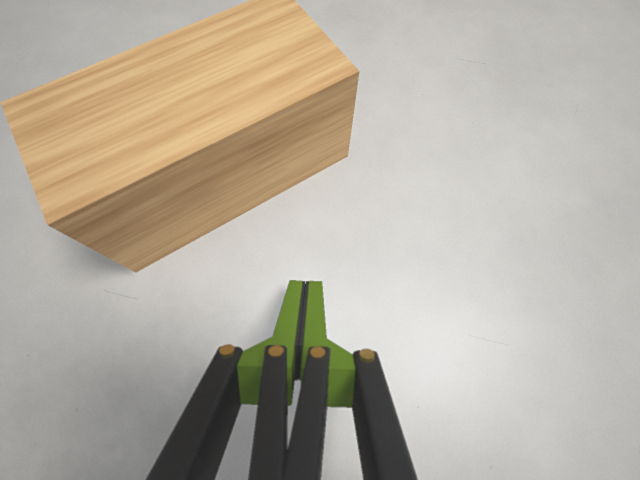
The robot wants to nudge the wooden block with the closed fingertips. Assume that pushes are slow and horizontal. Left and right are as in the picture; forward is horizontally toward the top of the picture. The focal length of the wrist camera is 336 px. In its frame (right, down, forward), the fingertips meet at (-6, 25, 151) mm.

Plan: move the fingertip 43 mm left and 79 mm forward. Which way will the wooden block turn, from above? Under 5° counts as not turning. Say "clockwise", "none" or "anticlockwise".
anticlockwise
